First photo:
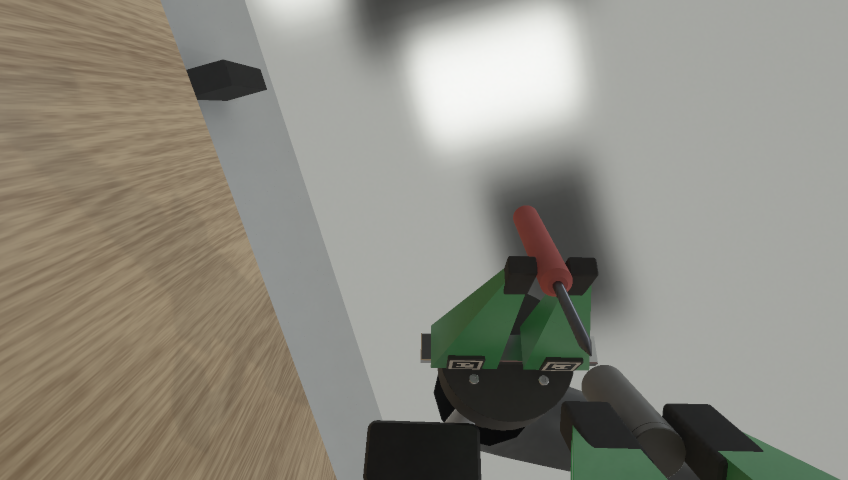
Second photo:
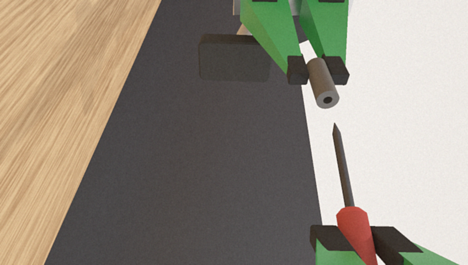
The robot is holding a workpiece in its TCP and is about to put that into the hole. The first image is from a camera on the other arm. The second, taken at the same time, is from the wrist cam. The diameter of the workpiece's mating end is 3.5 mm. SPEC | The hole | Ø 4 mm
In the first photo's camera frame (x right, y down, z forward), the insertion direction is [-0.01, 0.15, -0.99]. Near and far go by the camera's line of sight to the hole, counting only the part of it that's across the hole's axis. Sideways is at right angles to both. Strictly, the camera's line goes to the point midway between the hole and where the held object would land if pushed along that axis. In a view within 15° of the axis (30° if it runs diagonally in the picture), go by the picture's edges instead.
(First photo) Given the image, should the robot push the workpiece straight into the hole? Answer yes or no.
No. Swing the workpiece's rear end 16 deg down in the image, pivoting on its tip. Shift the workpiece 0.8 mm left and 2.6 mm down in the image. Then slide it straight in.
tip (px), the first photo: (590, 355)
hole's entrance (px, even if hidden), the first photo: (603, 385)
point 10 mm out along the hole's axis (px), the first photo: (589, 368)
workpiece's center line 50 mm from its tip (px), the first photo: (548, 265)
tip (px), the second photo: (334, 122)
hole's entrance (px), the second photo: (327, 100)
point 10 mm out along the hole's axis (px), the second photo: (333, 114)
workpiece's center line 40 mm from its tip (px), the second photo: (352, 219)
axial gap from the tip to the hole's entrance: 12.0 mm
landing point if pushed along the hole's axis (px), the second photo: (328, 104)
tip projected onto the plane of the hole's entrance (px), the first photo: (607, 374)

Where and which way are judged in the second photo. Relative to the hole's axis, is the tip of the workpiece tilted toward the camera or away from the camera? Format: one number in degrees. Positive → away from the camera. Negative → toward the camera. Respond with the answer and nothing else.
-14

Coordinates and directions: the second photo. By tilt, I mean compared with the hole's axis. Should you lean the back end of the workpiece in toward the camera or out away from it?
toward

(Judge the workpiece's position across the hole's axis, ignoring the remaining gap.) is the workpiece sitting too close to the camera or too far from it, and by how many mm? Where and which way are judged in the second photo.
too far from the camera, 2.7 mm

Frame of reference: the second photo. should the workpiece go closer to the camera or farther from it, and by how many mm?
closer to the camera, 2.7 mm
